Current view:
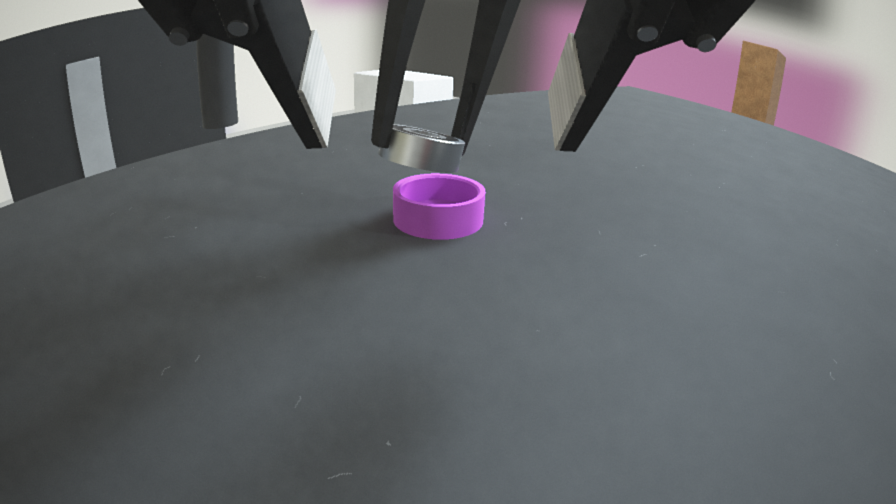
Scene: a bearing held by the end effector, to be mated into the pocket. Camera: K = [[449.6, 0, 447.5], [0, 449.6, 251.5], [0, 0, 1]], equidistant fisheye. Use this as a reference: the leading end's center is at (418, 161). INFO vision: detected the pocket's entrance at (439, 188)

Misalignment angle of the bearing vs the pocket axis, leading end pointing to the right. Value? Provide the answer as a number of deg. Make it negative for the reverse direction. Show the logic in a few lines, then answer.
Leading end at (418, 161)
10 mm back along its center line: (422, 141)
If it were straight, that would be at (418, 141)
The difference has a component of 4.2 px to the right
At about 2.11 px/mm, that's 4.2 / 2.11 = 2.0 mm
Its top leans asin(2.0 / 10) = 12° that way, so its leading end points to the left
Answer: -12
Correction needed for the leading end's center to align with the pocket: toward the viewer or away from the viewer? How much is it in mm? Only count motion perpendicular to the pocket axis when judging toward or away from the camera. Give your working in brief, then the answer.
Leading end at (418, 161), pocket at (439, 188)
Gap along the axis ≈ 16.3 mm
Pushed straight in, it lands at (417, 192)
Its miss has a component of 4.6 px toward the viewer
Scale that way ≈ 0.71 px/mm
Offset = 4.6 / 0.71 = 6.5 mm
Answer: 6.5 mm away
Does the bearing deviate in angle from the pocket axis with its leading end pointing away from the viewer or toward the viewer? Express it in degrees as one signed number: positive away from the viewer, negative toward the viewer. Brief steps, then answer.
If it were straight, the bearing would be seen about 73° from end-on
It's seen about 81° from end-on
Its top leans 81 - 73 = 8° away from the viewer, so its leading end points toward the viewer
Answer: -8
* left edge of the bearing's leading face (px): (378, 152)
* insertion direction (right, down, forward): [-0.04, 0.88, 0.48]
